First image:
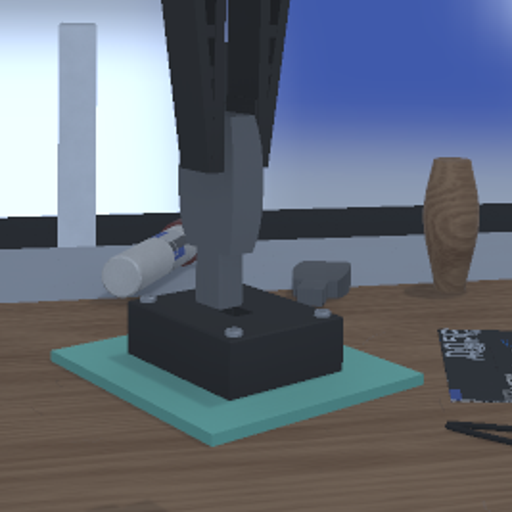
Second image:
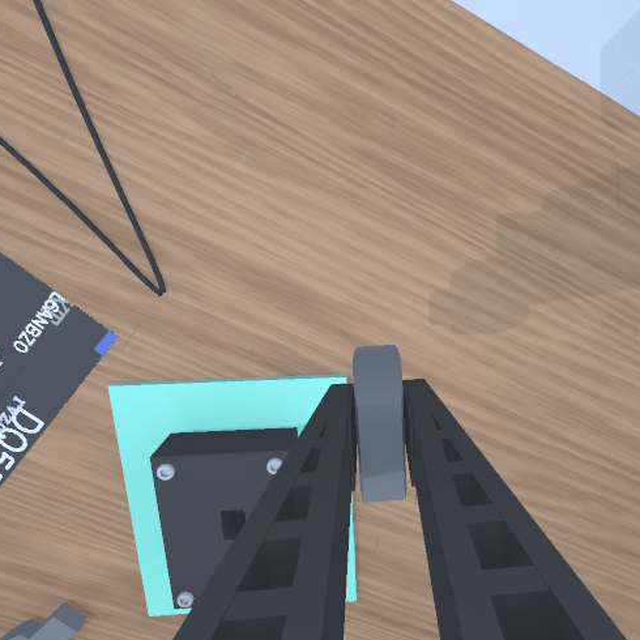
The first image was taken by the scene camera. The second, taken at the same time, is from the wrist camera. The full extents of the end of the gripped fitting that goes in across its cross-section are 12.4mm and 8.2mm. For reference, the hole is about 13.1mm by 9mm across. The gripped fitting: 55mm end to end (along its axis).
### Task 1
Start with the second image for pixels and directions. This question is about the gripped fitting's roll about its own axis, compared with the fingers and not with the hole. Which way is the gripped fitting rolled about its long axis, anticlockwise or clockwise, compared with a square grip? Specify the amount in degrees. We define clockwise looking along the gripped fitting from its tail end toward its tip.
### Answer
0°

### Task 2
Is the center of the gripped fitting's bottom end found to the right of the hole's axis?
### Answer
Yes

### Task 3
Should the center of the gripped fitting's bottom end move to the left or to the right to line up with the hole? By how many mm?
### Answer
Left, 30.9 mm

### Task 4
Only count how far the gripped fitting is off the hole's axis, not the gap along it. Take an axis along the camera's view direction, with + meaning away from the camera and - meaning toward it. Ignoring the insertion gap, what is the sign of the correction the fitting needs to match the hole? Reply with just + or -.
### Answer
+

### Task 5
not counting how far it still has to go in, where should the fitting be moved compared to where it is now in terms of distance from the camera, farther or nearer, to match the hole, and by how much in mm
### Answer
farther, 85.6 mm

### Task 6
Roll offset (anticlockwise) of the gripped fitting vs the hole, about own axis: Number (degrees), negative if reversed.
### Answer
+1
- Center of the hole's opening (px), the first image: (234,311)
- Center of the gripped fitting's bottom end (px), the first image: (218,303)
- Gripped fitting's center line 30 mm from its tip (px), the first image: (219,200)
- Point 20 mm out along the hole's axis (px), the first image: (235,257)
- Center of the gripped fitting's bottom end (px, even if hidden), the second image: (376,364)
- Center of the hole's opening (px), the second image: (234,525)
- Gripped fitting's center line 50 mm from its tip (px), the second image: (381,441)
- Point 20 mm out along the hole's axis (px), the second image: (218,561)
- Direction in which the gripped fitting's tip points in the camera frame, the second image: [-0.09, -0.25, 0.96]
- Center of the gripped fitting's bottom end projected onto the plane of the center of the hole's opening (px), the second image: (375,340)
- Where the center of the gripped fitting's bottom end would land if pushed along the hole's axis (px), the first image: (217,396)
